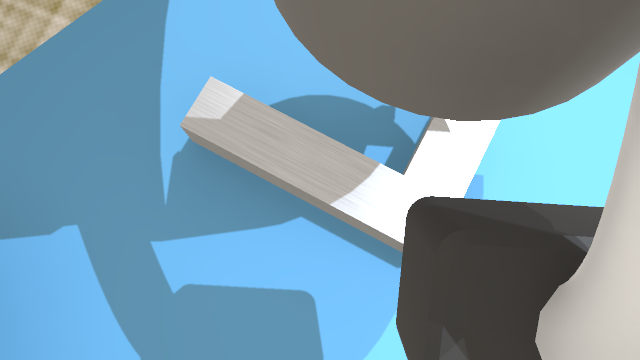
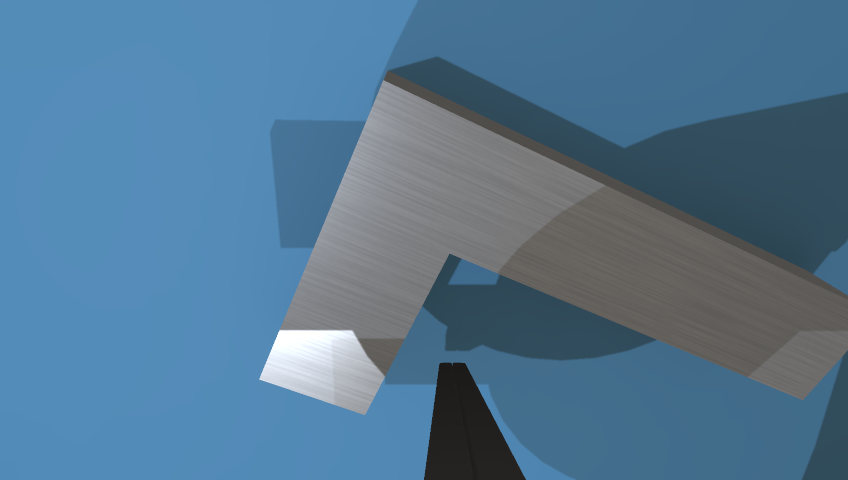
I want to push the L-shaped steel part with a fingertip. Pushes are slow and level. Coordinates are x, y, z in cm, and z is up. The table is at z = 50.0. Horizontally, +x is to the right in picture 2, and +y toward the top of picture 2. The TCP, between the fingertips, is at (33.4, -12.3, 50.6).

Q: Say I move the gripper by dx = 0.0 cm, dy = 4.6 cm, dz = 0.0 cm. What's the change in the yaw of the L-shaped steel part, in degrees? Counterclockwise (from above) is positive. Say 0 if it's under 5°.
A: -19

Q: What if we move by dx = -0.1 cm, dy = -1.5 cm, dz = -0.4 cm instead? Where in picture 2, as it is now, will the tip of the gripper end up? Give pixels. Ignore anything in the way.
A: (445, 413)
